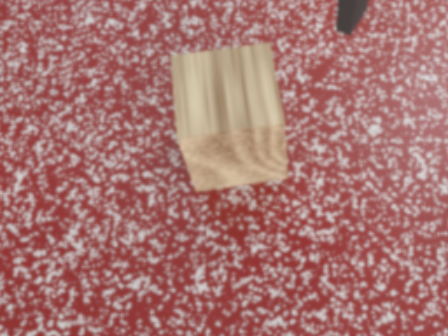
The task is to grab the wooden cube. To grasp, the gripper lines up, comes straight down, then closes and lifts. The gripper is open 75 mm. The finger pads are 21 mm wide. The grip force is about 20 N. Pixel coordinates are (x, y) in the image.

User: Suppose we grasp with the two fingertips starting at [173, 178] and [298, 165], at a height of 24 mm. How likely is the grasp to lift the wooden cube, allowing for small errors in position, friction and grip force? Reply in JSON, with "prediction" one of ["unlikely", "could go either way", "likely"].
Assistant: {"prediction": "likely"}
